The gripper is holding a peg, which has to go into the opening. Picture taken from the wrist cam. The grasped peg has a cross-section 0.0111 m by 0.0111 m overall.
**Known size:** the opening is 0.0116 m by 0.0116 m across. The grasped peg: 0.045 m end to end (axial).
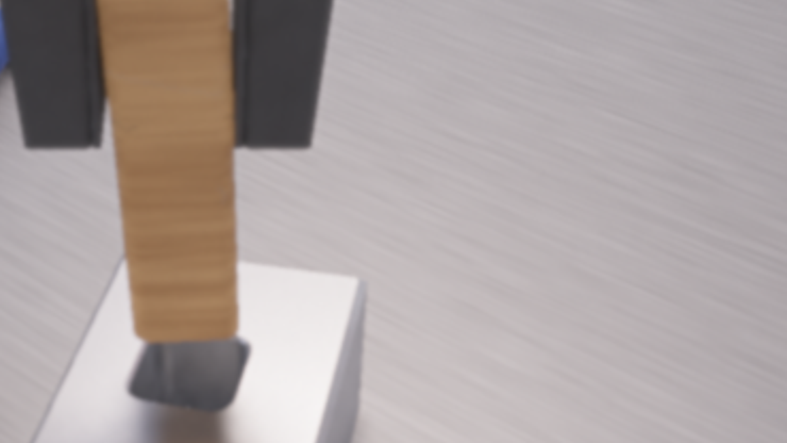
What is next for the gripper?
Roll the peg 15° clockwise, as seen from its tail end. Then guide it straight in.
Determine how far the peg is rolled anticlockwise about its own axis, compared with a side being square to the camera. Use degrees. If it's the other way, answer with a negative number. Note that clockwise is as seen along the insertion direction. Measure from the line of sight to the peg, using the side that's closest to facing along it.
-3
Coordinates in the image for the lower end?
(186, 306)
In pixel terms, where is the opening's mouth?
(189, 366)
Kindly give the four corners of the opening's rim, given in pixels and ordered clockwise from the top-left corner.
(153, 324), (253, 339), (228, 411), (122, 394)
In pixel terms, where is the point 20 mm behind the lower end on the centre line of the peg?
(175, 143)
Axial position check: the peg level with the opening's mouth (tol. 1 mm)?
no
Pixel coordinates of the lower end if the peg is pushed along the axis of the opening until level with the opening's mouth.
(189, 366)
